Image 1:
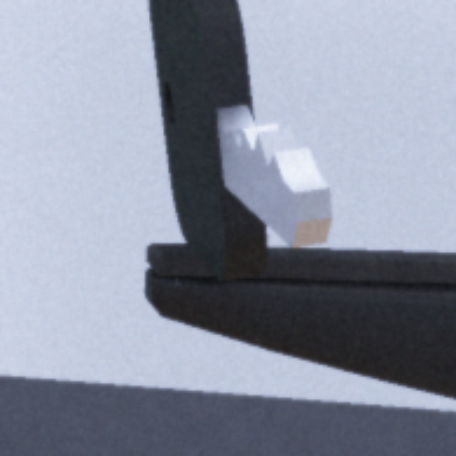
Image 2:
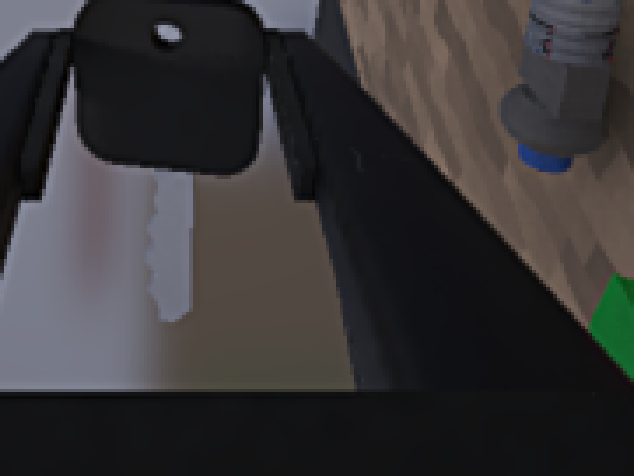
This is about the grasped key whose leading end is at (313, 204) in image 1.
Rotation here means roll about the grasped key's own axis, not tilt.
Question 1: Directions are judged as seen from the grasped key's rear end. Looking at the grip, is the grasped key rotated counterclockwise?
No
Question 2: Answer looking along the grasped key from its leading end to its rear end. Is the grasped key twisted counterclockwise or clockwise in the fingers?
Counterclockwise
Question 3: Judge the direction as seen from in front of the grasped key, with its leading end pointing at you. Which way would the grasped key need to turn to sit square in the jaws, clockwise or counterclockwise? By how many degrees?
10.8 degrees clockwise
